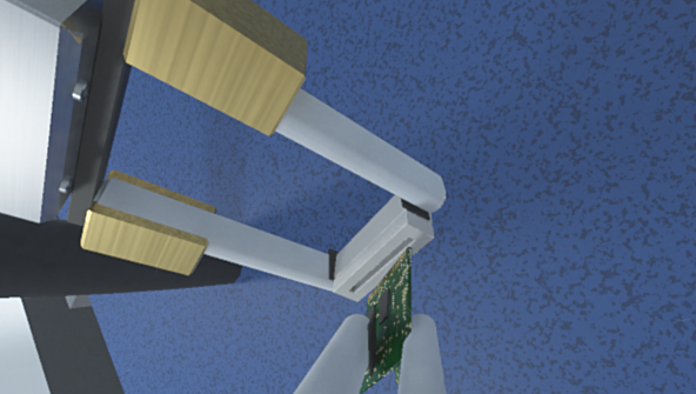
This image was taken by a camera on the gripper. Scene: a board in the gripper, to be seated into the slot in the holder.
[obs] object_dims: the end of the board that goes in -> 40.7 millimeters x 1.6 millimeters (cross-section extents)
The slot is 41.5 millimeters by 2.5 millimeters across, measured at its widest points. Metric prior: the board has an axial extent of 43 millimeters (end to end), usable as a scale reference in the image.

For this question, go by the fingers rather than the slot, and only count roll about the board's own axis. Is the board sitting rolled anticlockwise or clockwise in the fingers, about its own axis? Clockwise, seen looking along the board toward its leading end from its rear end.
Clockwise
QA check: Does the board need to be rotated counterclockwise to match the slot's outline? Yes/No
No
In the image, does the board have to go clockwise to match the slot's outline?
Yes.
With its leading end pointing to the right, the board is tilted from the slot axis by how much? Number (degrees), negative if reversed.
3
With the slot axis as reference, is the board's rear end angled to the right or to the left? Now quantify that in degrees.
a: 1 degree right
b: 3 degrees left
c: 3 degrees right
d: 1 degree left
b
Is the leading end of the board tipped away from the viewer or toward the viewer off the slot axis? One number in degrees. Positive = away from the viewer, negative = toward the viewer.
-5
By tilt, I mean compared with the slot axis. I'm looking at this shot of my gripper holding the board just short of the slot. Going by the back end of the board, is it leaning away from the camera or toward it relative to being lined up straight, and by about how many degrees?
Away from the camera, 5°
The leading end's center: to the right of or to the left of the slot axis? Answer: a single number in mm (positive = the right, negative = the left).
3
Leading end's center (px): (387, 274)
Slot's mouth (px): (379, 267)
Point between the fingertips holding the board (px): (389, 336)
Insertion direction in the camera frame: [-0.05, -0.76, 0.65]
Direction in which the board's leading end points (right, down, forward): [0.01, -0.80, 0.59]
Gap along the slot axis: 4 mm
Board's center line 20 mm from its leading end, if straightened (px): (388, 315)
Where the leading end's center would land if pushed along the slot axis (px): (387, 267)
